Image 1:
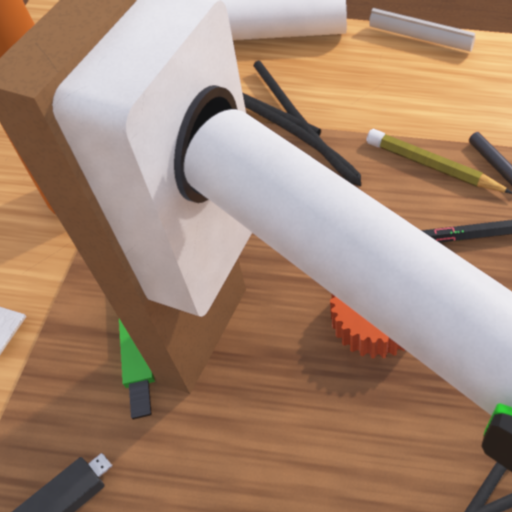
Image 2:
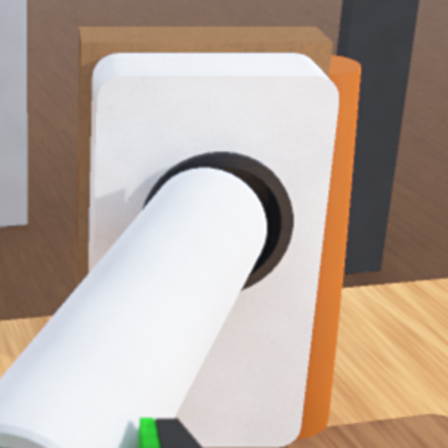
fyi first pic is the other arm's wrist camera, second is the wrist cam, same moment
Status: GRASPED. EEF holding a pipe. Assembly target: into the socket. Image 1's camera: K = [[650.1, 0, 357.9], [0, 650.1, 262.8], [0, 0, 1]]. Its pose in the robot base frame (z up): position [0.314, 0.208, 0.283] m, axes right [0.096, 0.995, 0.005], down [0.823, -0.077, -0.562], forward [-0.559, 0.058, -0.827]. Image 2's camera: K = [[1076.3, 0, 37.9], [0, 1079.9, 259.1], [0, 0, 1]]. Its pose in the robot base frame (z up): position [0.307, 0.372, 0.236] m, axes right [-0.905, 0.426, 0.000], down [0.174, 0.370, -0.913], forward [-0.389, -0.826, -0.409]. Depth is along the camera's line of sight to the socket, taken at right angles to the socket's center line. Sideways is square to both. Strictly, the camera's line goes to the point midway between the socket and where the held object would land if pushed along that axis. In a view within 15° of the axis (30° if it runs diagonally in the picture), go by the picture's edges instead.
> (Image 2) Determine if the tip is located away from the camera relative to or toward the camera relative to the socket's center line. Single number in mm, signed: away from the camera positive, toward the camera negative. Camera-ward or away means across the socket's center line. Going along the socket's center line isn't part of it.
-4
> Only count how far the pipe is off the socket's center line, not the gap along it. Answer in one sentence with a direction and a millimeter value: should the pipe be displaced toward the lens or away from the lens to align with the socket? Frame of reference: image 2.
It should be displaced 4 mm away from the lens.
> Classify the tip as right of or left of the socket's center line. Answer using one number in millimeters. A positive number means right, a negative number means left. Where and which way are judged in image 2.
-2
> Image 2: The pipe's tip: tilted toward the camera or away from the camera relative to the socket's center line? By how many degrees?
Away, 9 deg
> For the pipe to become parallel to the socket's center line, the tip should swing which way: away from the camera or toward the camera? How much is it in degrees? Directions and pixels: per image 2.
Toward, 9 deg
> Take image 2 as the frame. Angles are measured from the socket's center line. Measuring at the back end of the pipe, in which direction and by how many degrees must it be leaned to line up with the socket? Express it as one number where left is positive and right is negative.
-20°
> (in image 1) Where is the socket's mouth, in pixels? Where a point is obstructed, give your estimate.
[211, 146]
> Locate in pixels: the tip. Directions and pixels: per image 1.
[220, 151]
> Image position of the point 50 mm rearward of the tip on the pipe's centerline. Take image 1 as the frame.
[345, 240]
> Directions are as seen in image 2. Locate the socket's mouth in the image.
[217, 227]
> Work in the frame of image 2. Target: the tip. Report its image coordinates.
[207, 224]
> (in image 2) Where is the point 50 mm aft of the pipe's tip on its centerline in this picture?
[145, 316]
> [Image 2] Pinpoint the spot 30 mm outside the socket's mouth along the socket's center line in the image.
[239, 282]
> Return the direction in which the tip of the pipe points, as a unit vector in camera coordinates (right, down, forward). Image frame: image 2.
[0.37, -0.38, 0.85]
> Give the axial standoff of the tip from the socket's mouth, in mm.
5 mm
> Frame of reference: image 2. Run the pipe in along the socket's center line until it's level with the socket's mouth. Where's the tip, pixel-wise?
[204, 216]
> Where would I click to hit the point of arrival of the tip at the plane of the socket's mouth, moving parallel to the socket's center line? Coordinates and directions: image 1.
[205, 147]
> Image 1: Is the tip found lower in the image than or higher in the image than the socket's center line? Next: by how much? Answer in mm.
Lower, 1 mm
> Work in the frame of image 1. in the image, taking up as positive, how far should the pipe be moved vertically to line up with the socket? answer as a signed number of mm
+1 mm
